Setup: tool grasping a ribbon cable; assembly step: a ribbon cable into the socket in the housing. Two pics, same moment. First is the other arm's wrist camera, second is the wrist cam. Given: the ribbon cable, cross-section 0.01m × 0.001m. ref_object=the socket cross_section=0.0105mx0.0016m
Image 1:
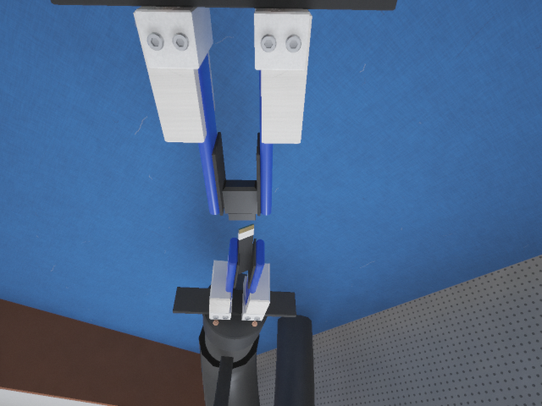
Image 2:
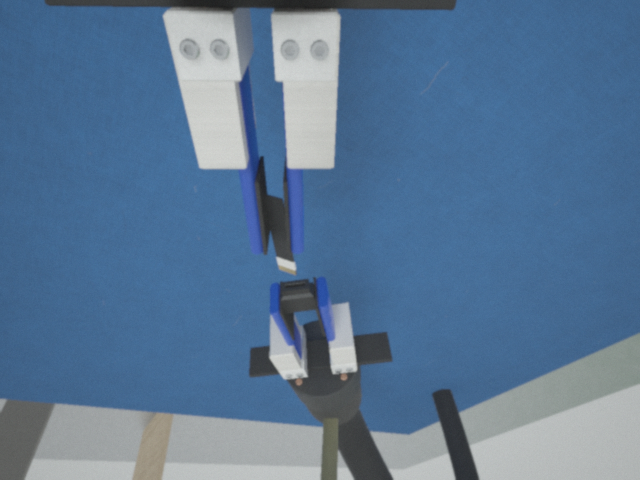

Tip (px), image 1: (246, 226)
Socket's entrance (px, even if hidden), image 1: (242, 216)
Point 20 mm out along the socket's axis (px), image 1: (244, 239)
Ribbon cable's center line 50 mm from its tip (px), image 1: (245, 270)
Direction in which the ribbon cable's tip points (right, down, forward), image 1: [0.08, -0.69, -0.72]
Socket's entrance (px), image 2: (294, 285)
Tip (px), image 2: (288, 271)
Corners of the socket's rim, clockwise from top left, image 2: (285, 285), (304, 282), (304, 285), (285, 287)
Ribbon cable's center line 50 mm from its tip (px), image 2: (272, 197)
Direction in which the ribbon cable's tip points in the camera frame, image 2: [0.06, 0.68, 0.73]
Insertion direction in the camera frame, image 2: [0.12, 0.61, 0.78]
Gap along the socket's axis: 11 mm
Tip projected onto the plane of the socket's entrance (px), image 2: (291, 282)
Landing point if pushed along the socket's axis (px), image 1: (245, 214)
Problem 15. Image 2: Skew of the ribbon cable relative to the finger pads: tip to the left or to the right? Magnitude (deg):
Right, 5°
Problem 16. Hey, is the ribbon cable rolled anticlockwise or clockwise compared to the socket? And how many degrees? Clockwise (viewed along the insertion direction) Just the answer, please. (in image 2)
Clockwise, 29°
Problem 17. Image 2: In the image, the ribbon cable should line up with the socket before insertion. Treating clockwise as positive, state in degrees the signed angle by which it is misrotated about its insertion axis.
+29°
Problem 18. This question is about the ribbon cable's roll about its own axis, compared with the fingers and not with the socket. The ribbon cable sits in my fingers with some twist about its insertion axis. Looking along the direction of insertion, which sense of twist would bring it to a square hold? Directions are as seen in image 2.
Counterclockwise
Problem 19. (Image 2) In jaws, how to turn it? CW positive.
-27°
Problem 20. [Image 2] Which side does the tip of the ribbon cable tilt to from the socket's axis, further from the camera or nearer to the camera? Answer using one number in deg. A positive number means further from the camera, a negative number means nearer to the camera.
-4
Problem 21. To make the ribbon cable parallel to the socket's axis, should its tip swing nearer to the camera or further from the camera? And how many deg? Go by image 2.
Further, 4°
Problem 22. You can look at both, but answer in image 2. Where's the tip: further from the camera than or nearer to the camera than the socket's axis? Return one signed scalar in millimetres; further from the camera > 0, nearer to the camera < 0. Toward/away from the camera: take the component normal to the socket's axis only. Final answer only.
3
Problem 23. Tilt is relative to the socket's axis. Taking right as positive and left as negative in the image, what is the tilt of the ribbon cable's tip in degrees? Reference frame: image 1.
3°
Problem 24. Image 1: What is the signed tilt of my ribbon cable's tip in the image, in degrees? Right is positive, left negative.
3°
